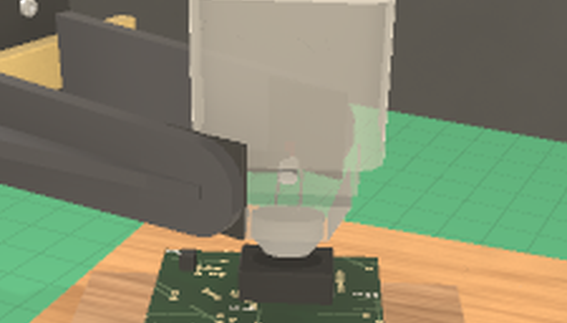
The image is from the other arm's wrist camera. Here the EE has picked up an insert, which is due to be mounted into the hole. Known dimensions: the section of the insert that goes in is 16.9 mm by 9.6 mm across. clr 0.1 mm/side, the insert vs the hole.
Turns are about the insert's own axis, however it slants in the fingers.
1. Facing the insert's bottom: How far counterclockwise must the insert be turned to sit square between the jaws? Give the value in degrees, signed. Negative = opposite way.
+31
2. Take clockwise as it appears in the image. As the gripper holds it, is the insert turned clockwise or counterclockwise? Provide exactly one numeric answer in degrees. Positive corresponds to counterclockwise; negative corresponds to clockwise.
+31
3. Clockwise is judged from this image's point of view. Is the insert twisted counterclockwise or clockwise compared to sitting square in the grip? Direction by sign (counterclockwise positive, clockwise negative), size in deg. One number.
+31
